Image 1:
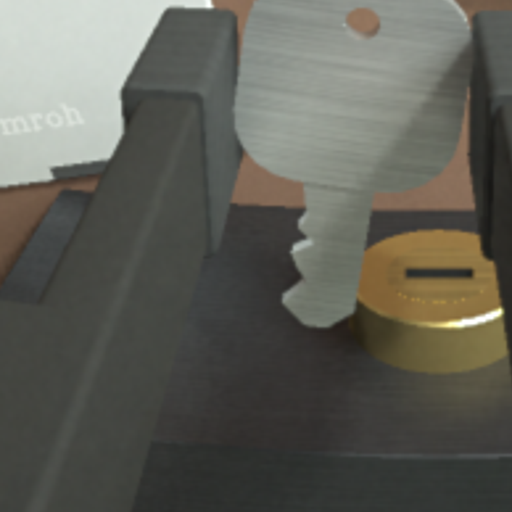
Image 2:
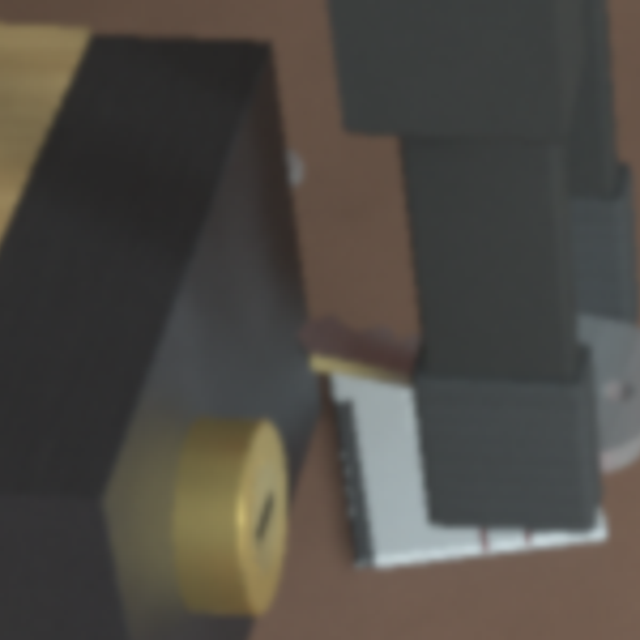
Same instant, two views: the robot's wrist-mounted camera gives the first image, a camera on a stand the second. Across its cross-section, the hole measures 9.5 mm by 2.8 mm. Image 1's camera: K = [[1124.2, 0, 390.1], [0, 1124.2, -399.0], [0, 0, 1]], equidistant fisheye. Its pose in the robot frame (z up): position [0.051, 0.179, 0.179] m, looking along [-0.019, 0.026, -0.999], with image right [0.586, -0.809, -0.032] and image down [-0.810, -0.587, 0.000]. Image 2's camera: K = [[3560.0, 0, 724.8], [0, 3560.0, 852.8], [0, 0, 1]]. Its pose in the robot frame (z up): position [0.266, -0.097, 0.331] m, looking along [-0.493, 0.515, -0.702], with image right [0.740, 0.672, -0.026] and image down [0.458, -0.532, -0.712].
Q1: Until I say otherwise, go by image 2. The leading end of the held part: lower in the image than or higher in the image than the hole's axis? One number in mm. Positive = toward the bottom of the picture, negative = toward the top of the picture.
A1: -23.3
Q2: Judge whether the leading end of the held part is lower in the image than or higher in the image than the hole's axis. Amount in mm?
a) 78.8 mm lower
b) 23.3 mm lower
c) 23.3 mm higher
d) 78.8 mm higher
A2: c
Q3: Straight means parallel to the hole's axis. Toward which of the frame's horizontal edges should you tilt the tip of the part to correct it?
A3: Toward the bottom edge
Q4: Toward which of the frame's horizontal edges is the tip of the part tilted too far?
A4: Toward the top edge
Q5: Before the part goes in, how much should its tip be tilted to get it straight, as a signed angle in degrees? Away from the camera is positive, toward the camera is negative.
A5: -4°
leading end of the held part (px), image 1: (315, 322)
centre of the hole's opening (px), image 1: (439, 273)
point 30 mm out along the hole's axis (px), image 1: (442, 88)
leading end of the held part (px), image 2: (301, 336)
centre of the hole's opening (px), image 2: (264, 518)
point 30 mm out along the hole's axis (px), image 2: (494, 529)
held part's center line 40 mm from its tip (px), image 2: (601, 397)
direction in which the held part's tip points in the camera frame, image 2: [-0.97, -0.21, 0.14]
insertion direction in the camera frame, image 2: [-0.99, -0.06, 0.10]
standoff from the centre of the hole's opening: 3.7 mm
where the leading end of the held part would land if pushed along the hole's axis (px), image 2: (273, 335)
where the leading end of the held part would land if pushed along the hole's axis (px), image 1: (316, 343)
